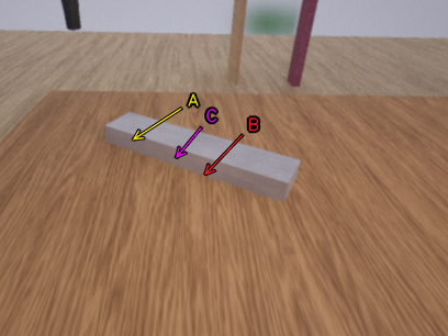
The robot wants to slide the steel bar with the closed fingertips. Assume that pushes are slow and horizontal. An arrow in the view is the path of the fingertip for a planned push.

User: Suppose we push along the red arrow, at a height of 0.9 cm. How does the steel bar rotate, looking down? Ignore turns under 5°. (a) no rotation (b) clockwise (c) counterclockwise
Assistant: b
